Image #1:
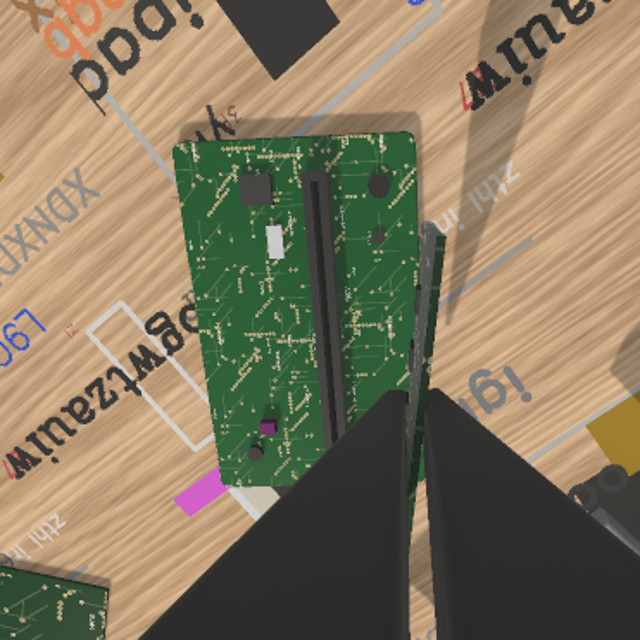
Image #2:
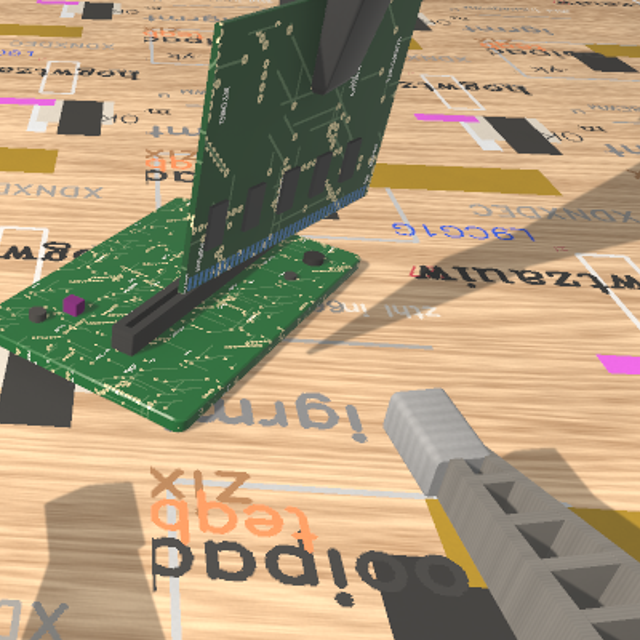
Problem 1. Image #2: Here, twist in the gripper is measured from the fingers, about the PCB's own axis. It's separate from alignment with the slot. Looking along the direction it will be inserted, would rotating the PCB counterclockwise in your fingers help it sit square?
Yes

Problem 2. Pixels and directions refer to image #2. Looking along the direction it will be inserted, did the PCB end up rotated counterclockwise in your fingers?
No

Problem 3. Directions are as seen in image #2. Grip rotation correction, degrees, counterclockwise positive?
+8°

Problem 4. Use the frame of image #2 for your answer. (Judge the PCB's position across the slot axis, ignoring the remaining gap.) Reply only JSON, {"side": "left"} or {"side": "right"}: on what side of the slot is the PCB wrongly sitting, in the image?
{"side": "right"}

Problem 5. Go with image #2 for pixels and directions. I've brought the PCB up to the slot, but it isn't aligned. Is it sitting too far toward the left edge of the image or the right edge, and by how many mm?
The right edge, 19 mm

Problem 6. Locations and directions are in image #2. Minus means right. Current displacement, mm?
-19 mm

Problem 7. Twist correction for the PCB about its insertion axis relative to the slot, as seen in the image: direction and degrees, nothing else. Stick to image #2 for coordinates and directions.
counterclockwise 8°

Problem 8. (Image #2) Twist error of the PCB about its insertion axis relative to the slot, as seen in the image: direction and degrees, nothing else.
clockwise 8°

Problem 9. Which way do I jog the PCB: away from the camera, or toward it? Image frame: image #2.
away

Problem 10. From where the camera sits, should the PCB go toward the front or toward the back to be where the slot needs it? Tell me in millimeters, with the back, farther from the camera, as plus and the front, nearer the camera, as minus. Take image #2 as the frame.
+22 mm

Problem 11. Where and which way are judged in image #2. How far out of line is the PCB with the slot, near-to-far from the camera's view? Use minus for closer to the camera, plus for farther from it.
-22 mm
